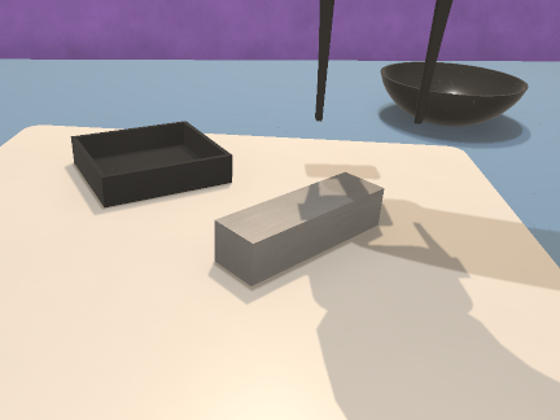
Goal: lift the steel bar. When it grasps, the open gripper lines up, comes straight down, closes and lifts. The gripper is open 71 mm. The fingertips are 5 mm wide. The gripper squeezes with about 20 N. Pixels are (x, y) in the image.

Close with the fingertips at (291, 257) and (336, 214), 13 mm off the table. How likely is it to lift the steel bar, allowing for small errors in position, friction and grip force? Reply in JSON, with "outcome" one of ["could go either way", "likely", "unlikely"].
{"outcome": "unlikely"}
